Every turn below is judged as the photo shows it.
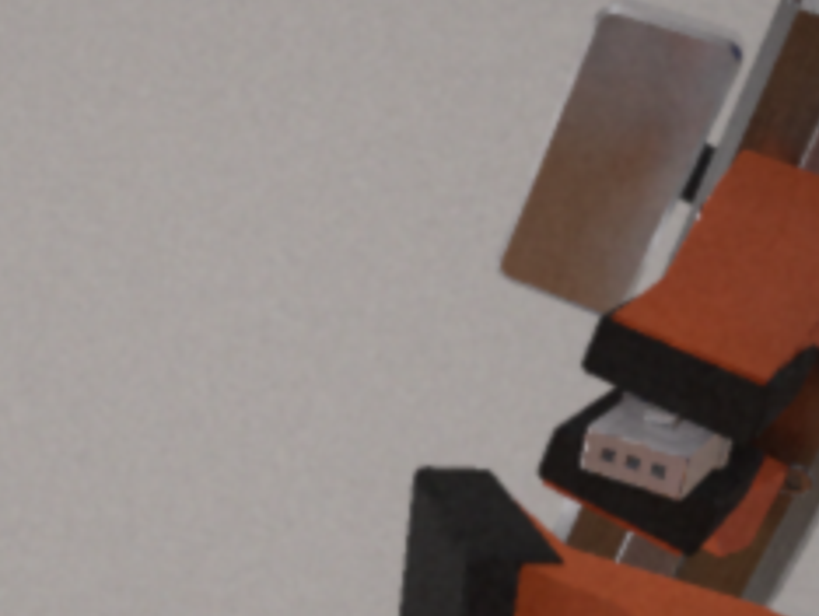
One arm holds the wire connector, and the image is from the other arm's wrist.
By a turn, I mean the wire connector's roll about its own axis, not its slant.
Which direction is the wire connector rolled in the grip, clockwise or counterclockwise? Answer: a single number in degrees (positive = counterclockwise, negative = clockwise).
10.5
